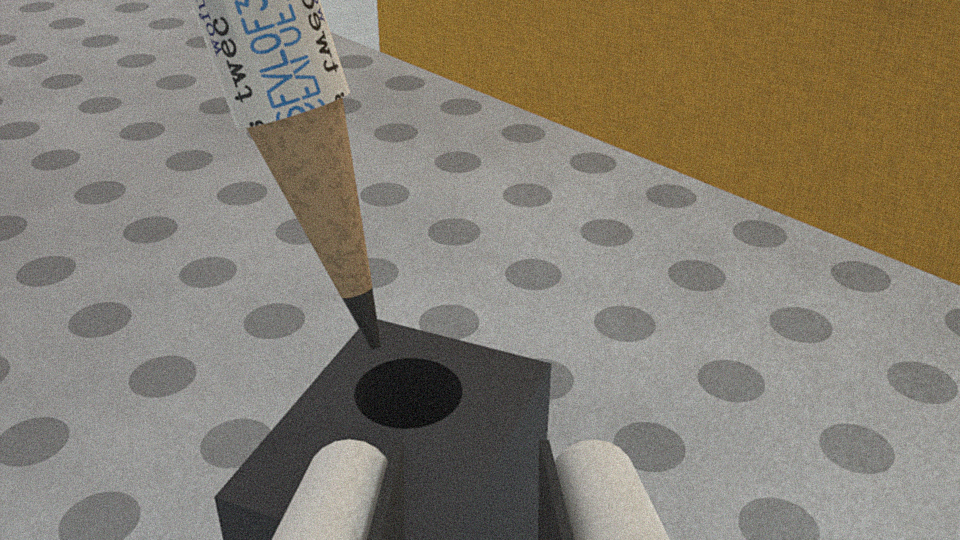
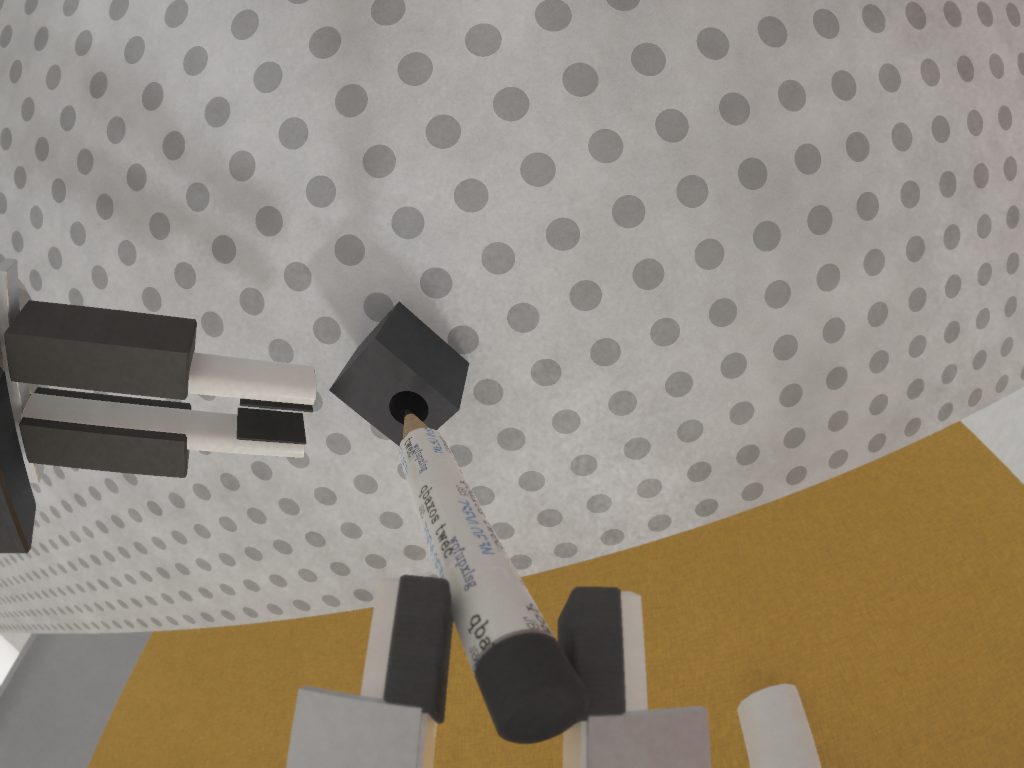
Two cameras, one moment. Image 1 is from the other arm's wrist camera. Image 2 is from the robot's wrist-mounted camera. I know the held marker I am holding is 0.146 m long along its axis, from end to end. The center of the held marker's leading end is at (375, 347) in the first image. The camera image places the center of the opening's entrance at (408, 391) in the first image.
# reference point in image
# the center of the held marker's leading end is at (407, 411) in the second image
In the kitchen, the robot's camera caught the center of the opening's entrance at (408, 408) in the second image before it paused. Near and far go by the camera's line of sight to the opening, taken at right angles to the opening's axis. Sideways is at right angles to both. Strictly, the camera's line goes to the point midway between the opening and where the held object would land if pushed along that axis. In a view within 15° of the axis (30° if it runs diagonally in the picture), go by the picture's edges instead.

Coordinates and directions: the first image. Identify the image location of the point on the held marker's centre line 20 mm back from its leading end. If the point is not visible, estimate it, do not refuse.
(334, 226)
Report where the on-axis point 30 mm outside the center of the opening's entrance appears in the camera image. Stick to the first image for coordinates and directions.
(400, 229)
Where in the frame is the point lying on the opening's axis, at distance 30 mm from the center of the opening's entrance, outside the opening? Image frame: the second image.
(393, 450)
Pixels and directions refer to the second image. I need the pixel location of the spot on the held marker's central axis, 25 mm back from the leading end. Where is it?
(416, 435)
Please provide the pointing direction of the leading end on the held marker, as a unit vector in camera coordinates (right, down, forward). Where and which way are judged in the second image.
[-0.33, -0.32, 0.89]
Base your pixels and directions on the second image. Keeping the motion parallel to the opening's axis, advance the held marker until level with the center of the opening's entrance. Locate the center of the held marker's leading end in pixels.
(411, 399)
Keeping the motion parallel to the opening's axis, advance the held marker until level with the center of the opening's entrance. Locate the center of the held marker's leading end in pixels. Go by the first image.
(379, 392)
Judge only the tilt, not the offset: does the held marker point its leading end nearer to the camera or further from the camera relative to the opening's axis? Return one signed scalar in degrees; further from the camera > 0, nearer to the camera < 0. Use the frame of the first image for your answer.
-17
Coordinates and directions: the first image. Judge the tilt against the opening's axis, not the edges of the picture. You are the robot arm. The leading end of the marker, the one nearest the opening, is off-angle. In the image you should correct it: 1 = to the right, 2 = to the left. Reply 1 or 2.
2
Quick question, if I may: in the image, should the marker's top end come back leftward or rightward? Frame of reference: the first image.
It should come back 15° rightward.
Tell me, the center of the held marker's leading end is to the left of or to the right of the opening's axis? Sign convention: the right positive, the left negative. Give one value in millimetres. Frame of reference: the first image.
-4.7
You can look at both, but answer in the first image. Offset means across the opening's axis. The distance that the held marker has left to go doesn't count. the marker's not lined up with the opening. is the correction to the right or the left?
to the right
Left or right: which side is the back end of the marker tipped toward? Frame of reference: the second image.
Right
